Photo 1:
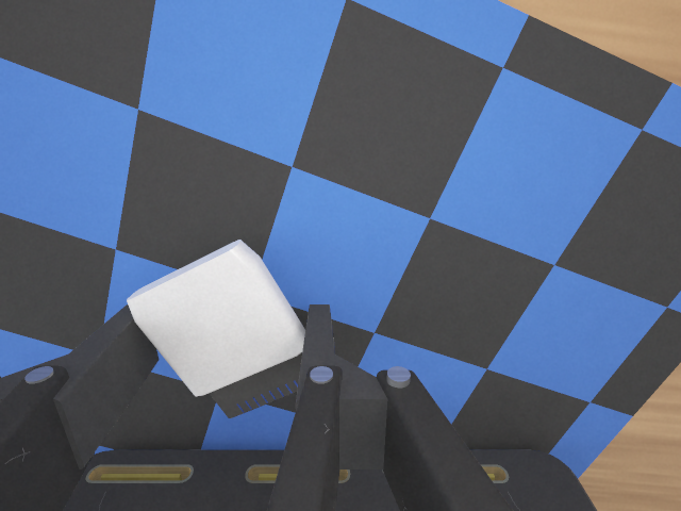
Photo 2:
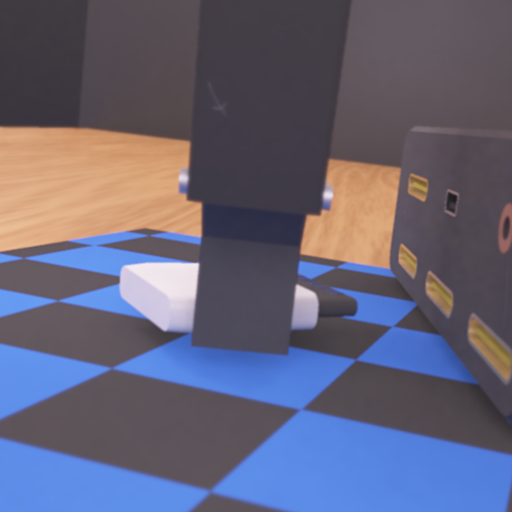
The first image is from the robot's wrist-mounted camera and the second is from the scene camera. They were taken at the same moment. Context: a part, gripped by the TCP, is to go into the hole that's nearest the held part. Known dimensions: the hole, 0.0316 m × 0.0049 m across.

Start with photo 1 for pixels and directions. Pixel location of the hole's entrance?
(297, 473)
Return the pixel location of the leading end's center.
(273, 397)
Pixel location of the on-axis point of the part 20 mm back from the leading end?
(236, 345)
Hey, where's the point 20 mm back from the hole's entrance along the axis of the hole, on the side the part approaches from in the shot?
(294, 426)
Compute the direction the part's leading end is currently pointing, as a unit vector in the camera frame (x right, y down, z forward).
[0.45, 0.83, 0.34]
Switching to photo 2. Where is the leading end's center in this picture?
(324, 293)
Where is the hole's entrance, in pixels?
(438, 293)
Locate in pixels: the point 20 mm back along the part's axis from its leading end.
(249, 294)
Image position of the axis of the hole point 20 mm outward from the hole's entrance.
(360, 284)
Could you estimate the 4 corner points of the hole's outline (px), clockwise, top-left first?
(428, 272), (452, 296), (449, 316), (426, 290)
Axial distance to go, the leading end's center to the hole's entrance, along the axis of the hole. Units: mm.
29 mm
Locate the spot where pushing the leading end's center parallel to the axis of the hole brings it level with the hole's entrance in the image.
(442, 305)
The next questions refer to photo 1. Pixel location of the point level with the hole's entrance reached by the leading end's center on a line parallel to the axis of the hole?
(279, 468)
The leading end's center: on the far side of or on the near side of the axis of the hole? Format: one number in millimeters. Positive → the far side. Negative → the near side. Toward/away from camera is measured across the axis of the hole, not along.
3
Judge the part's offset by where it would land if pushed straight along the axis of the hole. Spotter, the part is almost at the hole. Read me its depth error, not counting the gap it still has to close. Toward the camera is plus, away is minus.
-3 mm
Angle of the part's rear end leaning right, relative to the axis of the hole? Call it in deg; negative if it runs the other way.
-26
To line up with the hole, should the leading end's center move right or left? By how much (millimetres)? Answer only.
Right, 6 mm
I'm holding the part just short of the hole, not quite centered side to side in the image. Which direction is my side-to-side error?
Leftward.
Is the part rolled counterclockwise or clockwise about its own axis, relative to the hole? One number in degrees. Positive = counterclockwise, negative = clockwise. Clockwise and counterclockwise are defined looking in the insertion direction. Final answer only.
0
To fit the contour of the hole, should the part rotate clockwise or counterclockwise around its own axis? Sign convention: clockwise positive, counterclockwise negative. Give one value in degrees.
0
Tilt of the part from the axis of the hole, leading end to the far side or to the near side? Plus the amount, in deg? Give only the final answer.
Near side, 6 degrees
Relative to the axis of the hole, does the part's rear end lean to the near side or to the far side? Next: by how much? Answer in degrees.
Far side, 6 degrees
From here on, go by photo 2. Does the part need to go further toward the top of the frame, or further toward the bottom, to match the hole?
Further toward the top
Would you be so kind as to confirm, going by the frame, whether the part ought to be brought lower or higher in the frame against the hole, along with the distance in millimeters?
Higher, 3 mm
